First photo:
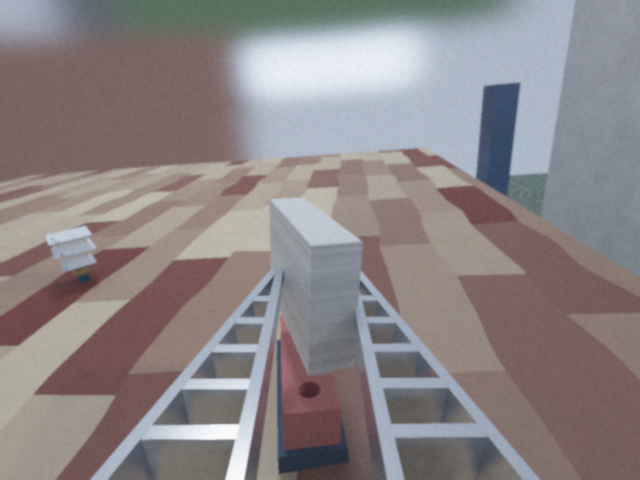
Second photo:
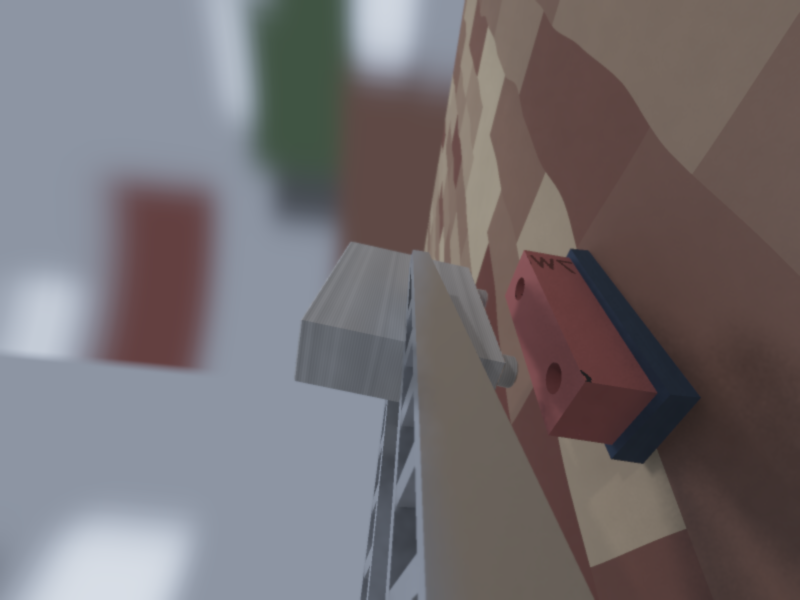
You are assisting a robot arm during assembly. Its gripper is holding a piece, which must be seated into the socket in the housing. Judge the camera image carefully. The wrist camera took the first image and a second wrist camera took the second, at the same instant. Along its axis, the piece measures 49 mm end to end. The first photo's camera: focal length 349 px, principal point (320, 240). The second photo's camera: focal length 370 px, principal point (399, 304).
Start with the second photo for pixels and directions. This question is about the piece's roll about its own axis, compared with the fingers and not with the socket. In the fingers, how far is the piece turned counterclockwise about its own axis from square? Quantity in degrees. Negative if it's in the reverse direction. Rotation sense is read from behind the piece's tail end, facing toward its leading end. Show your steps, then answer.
Across its leading end, its midline runs from (492, 341) to (500, 320)
Square in the fingers, that would run from (491, 339) to (501, 322)
So it's rolled about 18° counterclockwise
Answer: 18
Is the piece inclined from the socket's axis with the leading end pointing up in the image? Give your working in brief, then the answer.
Leading end at (496, 331)
30 mm back along its center line: (395, 309)
If it were straight, that would be at (394, 314)
The difference has a component of 5.1 px up in the image
At about 3.51 px/mm, that's 5.1 / 3.51 = 1.5 mm
Its tail end leans asin(1.5 / 30) = 3° that way, so its leading end points down in the image
Answer: No
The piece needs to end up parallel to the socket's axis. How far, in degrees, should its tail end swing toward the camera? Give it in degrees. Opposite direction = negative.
0
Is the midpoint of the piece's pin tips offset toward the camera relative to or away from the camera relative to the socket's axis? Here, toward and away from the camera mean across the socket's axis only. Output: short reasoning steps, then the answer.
The second photo: leading end at (496, 331), socket at (534, 326)
The first photo: leading end at (304, 335), socket at (304, 353)
Let g be the gap along the axis, d the offset away from the second photo's camera, and s the offset downward in the second photo
s ≈ 3.1 mm
In the second photo it looks 9.9 mm out along the axis: 0.92 g + 0.4 d - 0.01 s = 9.9
In the first photo it looks 0.2 mm across the axis (right is positive): -0.65 d - 0.76 s = 0.2
Solving: g = 12.5 mm, d = -3.9 mm
Answer: Toward
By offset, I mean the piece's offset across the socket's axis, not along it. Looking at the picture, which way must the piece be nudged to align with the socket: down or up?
Up
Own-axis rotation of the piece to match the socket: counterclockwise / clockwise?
Clockwise
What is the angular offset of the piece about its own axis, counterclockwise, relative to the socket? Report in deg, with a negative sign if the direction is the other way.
12
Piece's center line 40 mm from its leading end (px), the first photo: (306, 240)
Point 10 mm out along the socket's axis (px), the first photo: (304, 333)
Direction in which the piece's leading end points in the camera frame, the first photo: [-0.03, 0.95, 0.32]
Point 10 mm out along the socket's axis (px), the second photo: (501, 321)
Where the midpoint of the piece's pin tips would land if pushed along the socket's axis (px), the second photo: (537, 337)
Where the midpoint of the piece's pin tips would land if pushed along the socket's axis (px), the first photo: (305, 360)
